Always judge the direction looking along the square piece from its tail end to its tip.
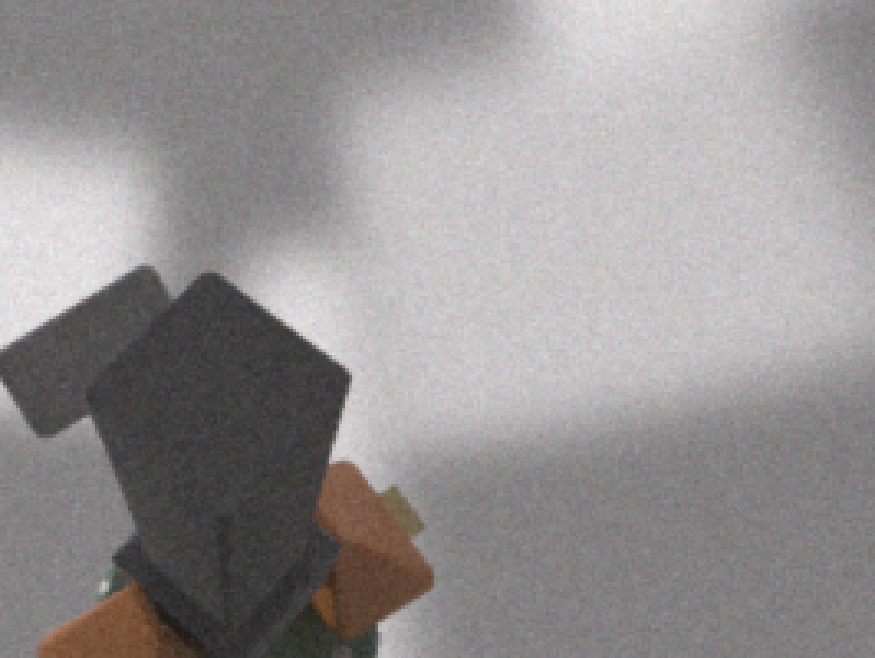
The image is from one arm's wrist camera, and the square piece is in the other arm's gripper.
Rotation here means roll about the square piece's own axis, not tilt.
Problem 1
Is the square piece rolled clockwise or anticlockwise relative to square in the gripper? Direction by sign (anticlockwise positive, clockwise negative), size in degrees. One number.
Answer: -17
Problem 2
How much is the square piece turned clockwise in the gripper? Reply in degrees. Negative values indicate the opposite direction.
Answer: 17
